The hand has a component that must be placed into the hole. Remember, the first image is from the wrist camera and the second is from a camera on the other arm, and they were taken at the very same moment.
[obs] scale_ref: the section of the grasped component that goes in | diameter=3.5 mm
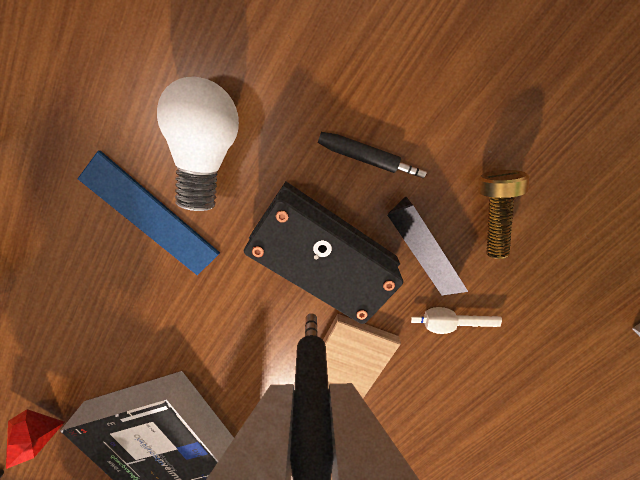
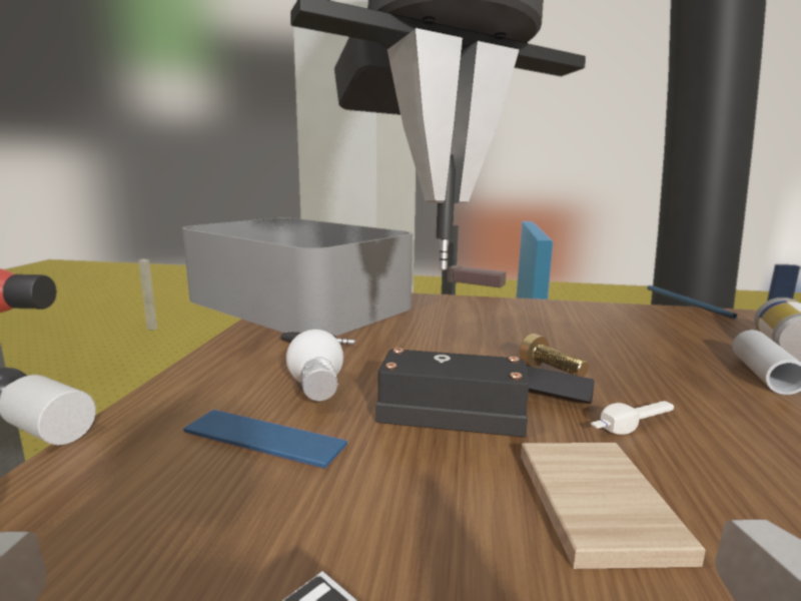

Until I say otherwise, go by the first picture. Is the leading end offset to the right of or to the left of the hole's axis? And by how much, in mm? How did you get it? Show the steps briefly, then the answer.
Leading end at x=311, y=317, hole at x=322, y=248
Gap along the axis ≈ 44.2 mm
Pushed straight in, it lands at x=316, y=252
Its miss has a component of 5.3 px left
Scale that way ≈ 2.34 px/mm
Offset = 5.3 / 2.34 = 2.3 mm
=> Left, 2.3 mm
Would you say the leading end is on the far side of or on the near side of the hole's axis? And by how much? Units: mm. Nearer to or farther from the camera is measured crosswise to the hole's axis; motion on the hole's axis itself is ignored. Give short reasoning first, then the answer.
The first picture: leading end at x=311, y=317, hole at x=322, y=248
The second picture: leading end at x=442, y=269, hole at x=442, y=357
Let g be the gap along the axis, d the offset away from the first picture's camera, and s the offset to the right in the first picture
s ≈ -2.3 mm
In the first picture it looks 20.8 mm out along the axis: 0.43 g + 0.9 d + 0.02 s = 20.8
In the second picture it looks 40.0 mm out along the axis: 0.93 g - 0.33 d + 0.17 s = 40.0
Solving: g = 44.2 mm, d = 2.1 mm
=> Far side, 2.1 mm
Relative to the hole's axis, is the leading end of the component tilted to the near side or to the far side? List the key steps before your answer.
Leading end at x=311, y=317
30 mm back along its center line: x=311, y=395
If it were straight, that would be at x=303, y=405
The difference has a component of 9.1 px to the near side
At about 3.29 px/mm, that's 9.1 / 3.29 = 2.8 mm
Its tail end leans asin(2.8 / 30) = 5° that way, so its leading end points to the far side
=> Far side
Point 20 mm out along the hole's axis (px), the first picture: x=321, y=272
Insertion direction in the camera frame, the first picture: [0.03, -0.41, 0.91]
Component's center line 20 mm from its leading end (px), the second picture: x=444, y=225
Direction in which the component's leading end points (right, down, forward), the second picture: [-0.03, 0.99, 0.16]
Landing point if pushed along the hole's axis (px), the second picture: x=439, y=359
